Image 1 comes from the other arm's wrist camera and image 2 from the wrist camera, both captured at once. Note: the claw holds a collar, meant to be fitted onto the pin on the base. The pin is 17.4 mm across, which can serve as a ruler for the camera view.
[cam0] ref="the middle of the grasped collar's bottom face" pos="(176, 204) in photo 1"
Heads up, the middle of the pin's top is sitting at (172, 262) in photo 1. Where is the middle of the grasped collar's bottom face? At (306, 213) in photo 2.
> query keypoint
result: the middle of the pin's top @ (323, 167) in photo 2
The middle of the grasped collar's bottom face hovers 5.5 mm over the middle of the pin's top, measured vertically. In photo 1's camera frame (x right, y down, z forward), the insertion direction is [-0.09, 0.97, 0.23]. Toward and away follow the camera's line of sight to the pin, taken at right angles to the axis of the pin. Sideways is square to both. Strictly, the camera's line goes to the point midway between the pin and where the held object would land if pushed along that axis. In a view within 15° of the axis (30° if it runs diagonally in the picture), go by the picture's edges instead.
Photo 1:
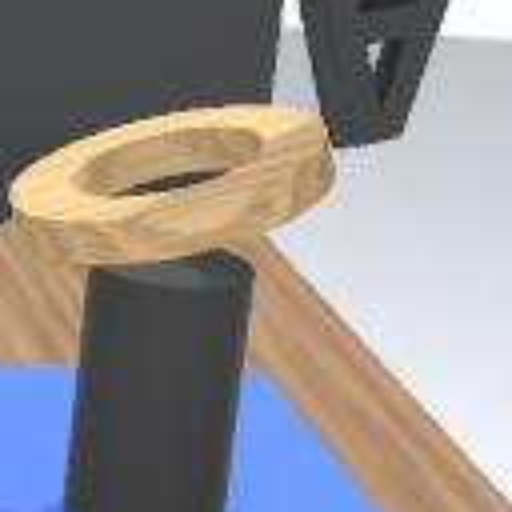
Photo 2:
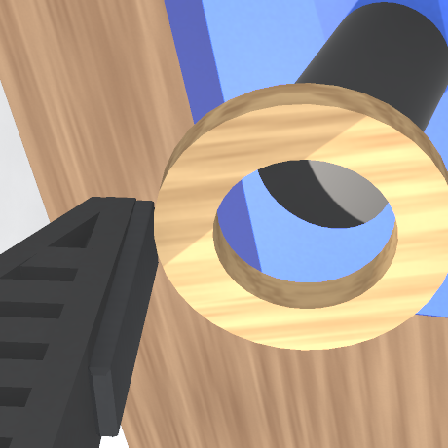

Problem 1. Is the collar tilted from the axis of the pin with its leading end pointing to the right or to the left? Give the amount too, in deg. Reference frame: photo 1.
Right, 18 degrees
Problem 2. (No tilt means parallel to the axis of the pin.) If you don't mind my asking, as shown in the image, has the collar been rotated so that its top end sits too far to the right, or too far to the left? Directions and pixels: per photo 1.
Its top end sits 18° too far to the left.
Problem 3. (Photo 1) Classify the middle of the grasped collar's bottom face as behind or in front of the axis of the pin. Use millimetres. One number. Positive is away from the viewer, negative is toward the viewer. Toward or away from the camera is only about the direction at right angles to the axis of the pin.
3
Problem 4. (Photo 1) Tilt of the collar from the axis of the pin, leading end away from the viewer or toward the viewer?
Away
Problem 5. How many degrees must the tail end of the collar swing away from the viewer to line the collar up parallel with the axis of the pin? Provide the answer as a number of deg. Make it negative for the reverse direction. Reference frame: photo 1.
4
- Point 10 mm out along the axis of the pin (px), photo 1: (183, 170)
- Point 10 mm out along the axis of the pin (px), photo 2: (293, 215)
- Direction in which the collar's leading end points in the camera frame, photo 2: [0.02, -0.60, 0.80]
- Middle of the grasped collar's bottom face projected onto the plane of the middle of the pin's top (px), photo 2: (321, 187)
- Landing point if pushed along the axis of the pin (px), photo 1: (170, 253)
